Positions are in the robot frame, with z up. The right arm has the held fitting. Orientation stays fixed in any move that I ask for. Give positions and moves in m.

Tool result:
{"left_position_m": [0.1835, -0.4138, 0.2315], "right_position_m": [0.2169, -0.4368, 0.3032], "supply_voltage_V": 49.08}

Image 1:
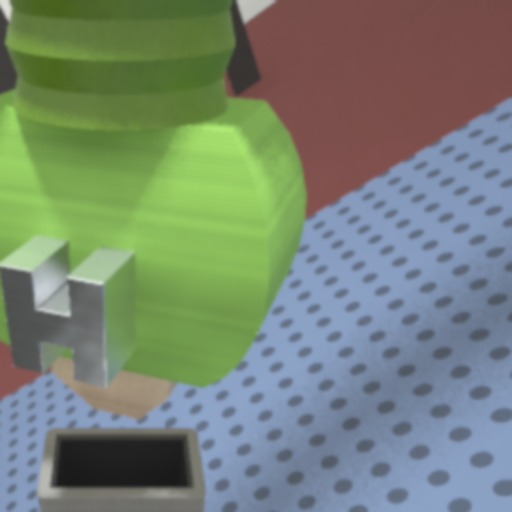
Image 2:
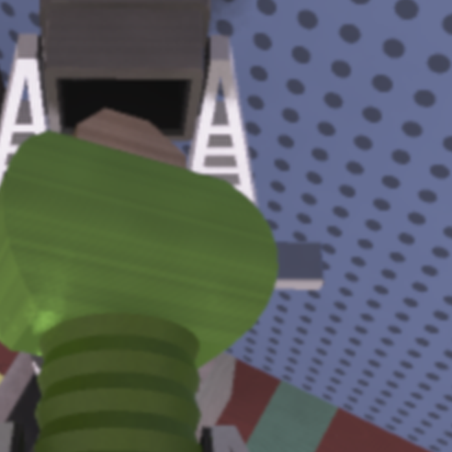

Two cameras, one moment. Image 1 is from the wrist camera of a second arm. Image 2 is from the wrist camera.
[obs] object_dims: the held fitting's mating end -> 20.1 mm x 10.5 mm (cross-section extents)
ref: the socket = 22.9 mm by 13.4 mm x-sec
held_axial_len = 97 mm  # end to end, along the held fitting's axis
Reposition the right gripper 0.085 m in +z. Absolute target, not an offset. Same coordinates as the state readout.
[0.2169, -0.4368, 0.3882]
